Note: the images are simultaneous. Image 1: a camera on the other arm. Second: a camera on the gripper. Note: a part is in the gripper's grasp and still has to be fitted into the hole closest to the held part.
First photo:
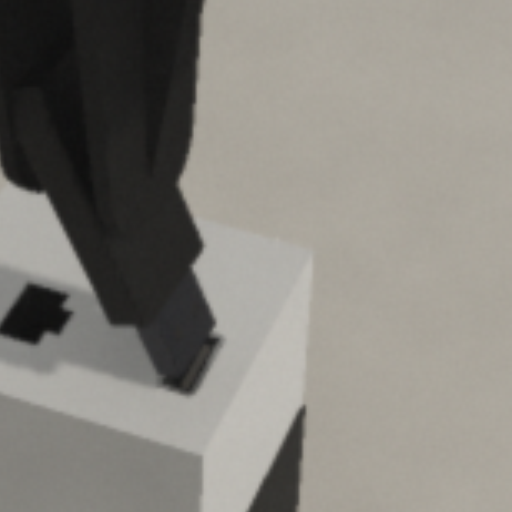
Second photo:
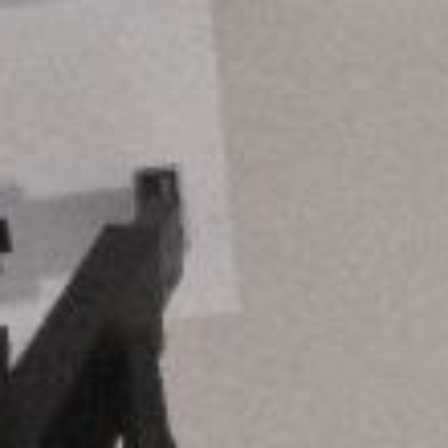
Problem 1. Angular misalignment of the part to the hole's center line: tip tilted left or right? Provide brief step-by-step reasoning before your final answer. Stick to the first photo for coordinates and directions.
Tip at (187, 349)
50 mm back along its center line: (54, 60)
If it were straight, that would be at (188, 67)
The difference has a component of 135.7 px left
At about 7.71 px/mm, that's 135.7 / 7.71 = 17.6 mm
Its rear end leans asin(17.6 / 50) = 21° that way, so its tip points right
Answer: right

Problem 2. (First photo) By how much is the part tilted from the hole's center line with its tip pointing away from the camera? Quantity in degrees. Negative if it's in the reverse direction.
-8

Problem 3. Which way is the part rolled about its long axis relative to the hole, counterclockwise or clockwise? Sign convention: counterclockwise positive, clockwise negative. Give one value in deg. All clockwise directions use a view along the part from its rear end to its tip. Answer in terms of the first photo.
-5

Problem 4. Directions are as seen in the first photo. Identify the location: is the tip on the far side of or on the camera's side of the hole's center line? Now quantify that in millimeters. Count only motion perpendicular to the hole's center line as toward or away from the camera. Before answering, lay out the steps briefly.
The first photo: tip at (187, 349), hole at (190, 360)
The second photo: tip at (166, 235), hole at (162, 213)
Let g be the gap along the axis, d the offset away from the first photo's camera, and s the offset to the right in the first photo
s ≈ -0.5 mm
In the first photo it looks 1.7 mm out along the axis: 0.71 g + 0.71 d = 1.7
In the second photo it looks 3.0 mm out along the axis: 0.49 g - 0.81 d - 0.33 s = 3.0
Solving: g = 3.7 mm, d = -1.3 mm
Answer: 1.3 mm to the camera's side

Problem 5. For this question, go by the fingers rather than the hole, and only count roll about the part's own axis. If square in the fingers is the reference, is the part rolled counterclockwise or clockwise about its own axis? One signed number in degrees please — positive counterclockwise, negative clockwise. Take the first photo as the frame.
5
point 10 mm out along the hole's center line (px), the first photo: (190, 312)
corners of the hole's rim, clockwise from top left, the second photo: (139, 174), (175, 169), (185, 249), (150, 254)
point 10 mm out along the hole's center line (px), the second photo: (168, 251)
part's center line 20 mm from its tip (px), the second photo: (114, 326)
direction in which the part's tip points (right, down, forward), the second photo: [0.35, -0.57, 0.74]
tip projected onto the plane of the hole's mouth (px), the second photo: (164, 221)
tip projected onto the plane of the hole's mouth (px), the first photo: (187, 367)

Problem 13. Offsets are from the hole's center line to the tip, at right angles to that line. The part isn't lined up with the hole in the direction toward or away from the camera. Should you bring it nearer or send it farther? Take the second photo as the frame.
Nearer
